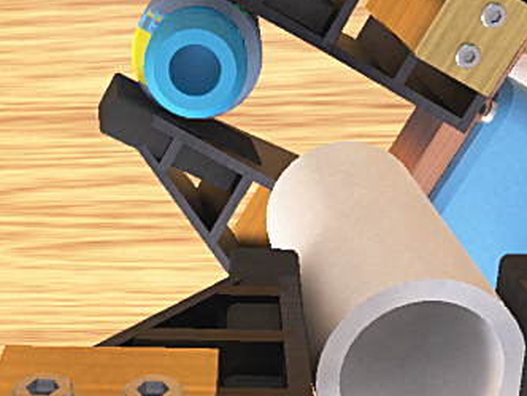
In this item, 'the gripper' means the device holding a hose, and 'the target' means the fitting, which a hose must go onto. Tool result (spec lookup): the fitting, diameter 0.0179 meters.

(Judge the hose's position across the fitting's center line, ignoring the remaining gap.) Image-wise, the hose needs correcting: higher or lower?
Higher

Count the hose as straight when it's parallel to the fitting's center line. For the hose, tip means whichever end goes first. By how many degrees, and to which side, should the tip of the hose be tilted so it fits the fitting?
5° to the right

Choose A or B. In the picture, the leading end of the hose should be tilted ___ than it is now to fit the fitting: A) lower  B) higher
A

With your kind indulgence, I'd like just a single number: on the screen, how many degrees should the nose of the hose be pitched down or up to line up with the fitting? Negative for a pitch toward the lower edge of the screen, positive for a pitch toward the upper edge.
-2°

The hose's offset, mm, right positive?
22.8 mm

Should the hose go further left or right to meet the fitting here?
left
